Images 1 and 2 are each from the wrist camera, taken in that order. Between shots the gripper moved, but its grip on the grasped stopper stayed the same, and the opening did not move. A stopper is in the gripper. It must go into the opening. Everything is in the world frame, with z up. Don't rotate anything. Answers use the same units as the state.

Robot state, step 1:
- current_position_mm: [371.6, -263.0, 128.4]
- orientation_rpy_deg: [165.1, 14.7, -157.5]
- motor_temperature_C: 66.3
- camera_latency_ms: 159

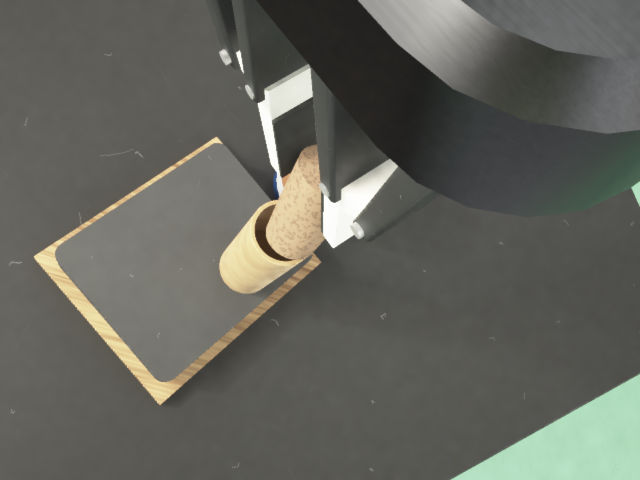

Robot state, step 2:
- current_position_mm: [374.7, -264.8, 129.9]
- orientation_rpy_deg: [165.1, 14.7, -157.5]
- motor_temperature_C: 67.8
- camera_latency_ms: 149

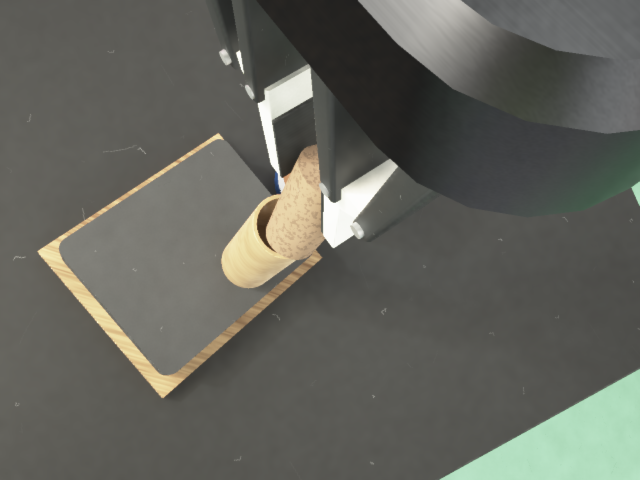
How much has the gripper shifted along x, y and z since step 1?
[3.1, -1.8, 1.5]
